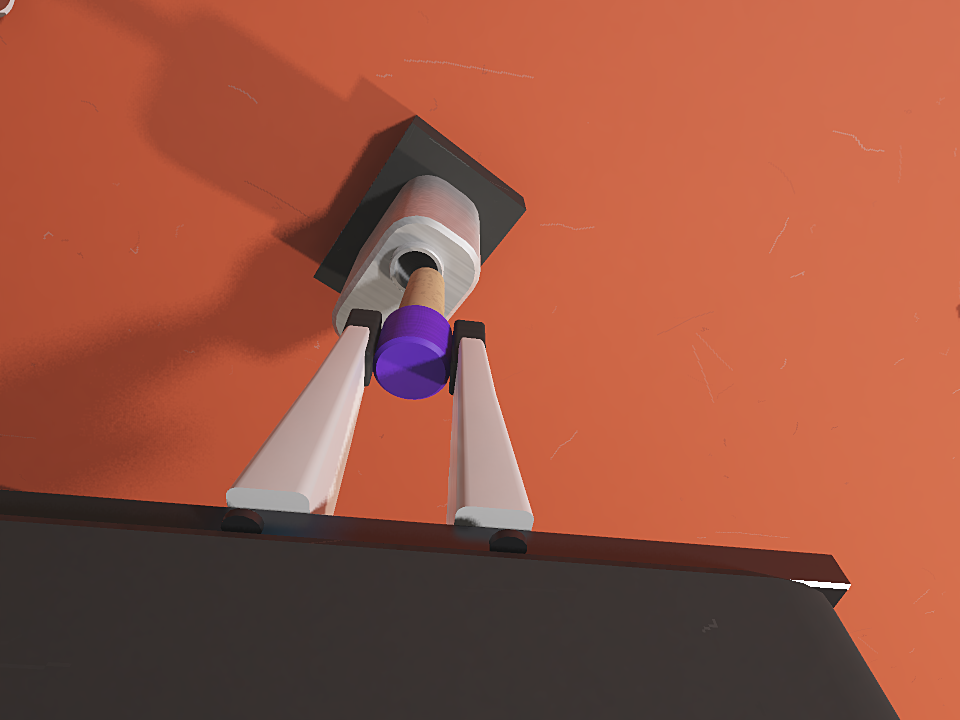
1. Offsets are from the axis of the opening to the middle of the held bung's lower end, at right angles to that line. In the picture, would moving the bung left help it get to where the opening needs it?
Yes
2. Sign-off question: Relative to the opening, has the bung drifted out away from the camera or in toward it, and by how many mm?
Out away from the camera, 1.2 mm
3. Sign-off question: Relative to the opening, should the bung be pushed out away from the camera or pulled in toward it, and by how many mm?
In toward the camera, 1.2 mm
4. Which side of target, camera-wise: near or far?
Far.
